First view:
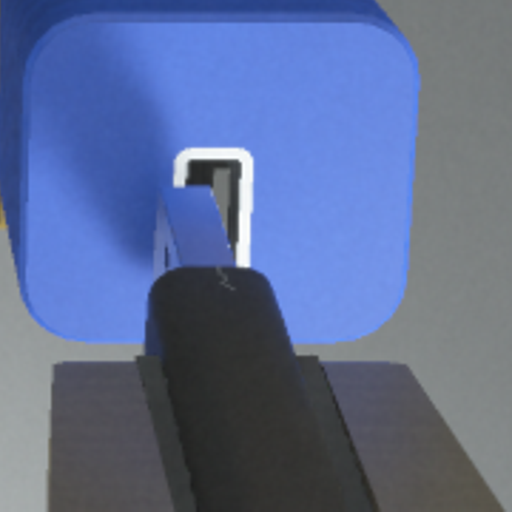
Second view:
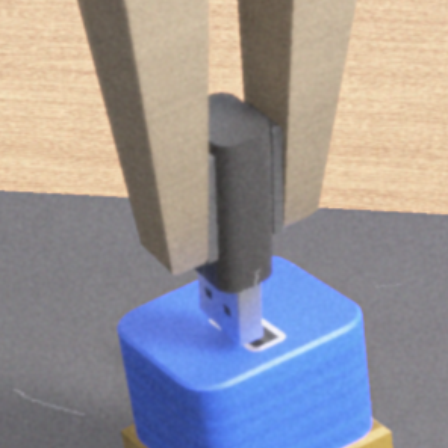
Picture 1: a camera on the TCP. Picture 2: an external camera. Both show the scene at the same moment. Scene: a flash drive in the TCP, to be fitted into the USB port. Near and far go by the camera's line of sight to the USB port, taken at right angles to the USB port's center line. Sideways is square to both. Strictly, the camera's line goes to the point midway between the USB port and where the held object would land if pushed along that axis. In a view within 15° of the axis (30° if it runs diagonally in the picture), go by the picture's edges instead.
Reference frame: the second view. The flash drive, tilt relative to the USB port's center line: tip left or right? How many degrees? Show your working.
Tip at x=230, y=323
30 mm back along its center line: x=225, y=175
If it were straight, that would be at x=207, y=163
The difference has a component of 16.0 px right
At about 6.63 px/mm, that's 16.0 / 6.63 = 2.4 mm
Its rear end leans asin(2.4 / 30) = 5° that way, so its tip points left
Answer: 5 degrees left
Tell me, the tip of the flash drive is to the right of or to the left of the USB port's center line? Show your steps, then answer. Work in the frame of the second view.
Tip at x=230, y=323, USB port at x=246, y=328
Gap along the axis ≈ 2.7 mm
Pushed straight in, it lands at x=232, y=336
Its miss has a component of 15.4 px left
Scale that way ≈ 6.17 px/mm
Offset = 15.4 / 6.17 = 2.5 mm
Answer: left
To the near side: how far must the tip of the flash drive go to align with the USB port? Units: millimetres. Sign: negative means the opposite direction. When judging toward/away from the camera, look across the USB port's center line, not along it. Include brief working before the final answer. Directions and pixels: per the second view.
The second view: tip at x=230, y=323, USB port at x=246, y=328
The first view: tip at x=180, y=244, USB port at x=211, y=225
Let g be the gap along the axis, d the offset away from the second view's camera, and s the offset to the right in the second view
s ≈ -2.5 mm
In the second view it looks 1.2 mm out along the axis: 0.84 g + 0.55 d = 1.2
In the first view it looks 0.5 mm out along the axis: 0.46 g - 0.53 d + 0.71 s = 0.5
Solving: g = 2.7 mm, d = -1.9 mm
Answer: -1.9
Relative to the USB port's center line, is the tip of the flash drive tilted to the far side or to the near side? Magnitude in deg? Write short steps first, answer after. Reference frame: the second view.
Tip at x=230, y=323
30 mm back along its center line: x=225, y=175
If it were straight, that would be at x=207, y=163
The difference has a component of 13.0 px to the near side
At about 3.04 px/mm, that's 13.0 / 3.04 = 4.3 mm
Its rear end leans asin(4.3 / 30) = 8° that way, so its tip points to the far side
Answer: 8 degrees to the far side
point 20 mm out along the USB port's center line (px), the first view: x=261, y=341
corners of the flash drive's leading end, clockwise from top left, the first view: x=158, y=184, x=211, y=184, x=202, y=302, x=150, y=302
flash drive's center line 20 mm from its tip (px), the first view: x=224, y=402
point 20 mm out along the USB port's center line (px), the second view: x=232, y=224
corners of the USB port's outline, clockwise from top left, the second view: x=214, y=318, x=238, y=308, x=280, y=337, x=255, y=348
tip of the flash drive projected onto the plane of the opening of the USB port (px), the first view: x=175, y=230
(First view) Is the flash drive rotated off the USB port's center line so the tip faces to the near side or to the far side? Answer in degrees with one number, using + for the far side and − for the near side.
-9
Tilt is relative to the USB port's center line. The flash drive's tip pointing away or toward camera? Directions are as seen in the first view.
toward
